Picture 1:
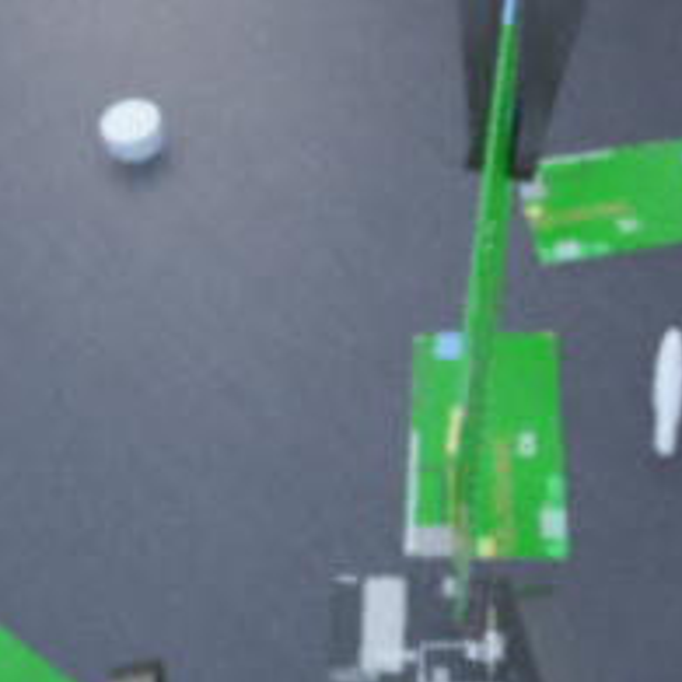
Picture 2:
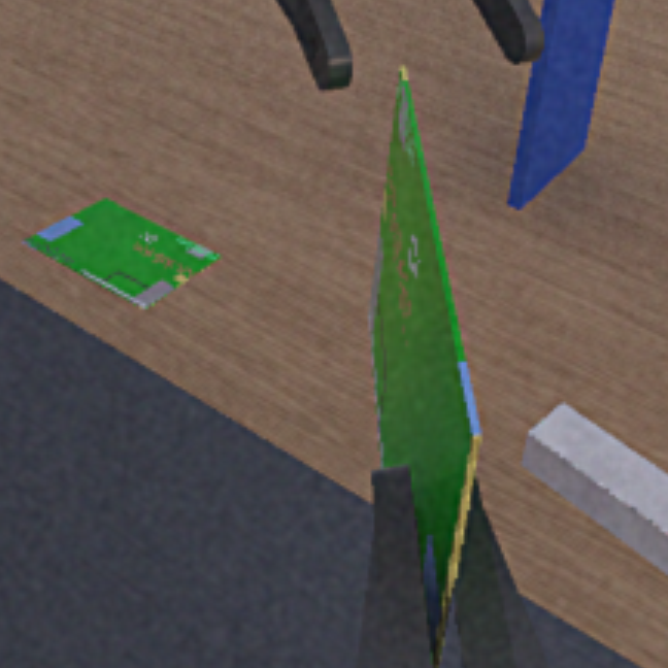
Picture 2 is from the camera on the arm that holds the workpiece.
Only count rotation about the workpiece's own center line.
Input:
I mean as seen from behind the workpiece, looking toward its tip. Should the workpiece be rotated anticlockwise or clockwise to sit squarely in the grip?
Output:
anticlockwise
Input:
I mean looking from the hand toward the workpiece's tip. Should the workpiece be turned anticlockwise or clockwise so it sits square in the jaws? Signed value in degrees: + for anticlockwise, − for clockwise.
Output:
12.8
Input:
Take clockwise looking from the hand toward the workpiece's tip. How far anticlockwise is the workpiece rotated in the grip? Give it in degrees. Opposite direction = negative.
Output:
-12.8
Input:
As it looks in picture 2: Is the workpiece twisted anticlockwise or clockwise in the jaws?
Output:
clockwise
